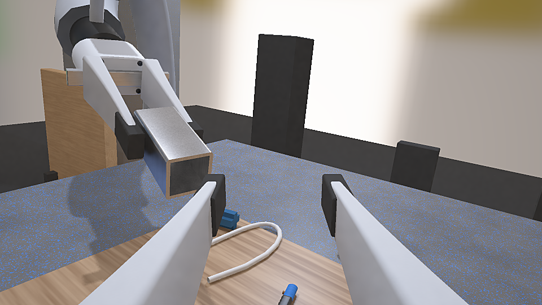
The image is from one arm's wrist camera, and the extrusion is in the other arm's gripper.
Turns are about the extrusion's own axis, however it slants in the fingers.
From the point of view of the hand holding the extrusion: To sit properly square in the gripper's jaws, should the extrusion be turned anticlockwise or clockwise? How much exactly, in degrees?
4° anticlockwise
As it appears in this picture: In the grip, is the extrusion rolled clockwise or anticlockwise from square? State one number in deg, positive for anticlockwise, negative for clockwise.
4
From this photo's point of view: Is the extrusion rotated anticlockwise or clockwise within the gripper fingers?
anticlockwise
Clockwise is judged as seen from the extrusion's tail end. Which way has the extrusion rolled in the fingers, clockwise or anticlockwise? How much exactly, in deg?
4° clockwise
